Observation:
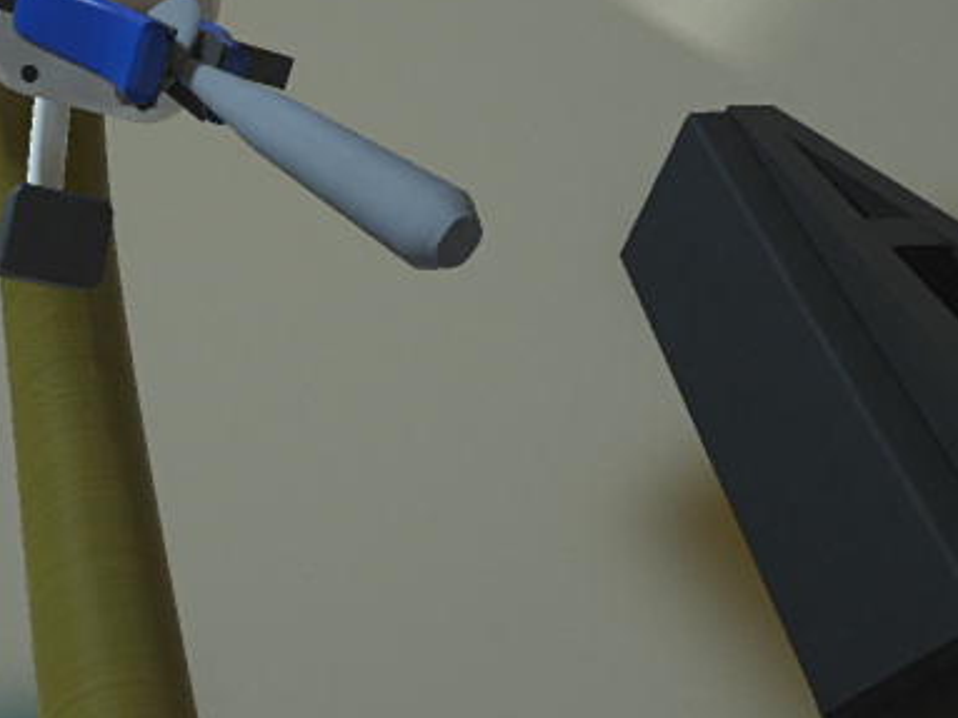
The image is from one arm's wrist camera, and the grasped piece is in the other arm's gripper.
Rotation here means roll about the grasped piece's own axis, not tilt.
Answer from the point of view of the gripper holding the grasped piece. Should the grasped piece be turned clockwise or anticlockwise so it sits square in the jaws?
clockwise
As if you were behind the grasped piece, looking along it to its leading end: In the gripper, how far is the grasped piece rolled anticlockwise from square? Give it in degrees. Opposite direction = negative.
18
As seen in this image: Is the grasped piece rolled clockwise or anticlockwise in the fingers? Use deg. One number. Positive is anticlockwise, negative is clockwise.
-18
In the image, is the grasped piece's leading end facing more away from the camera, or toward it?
toward
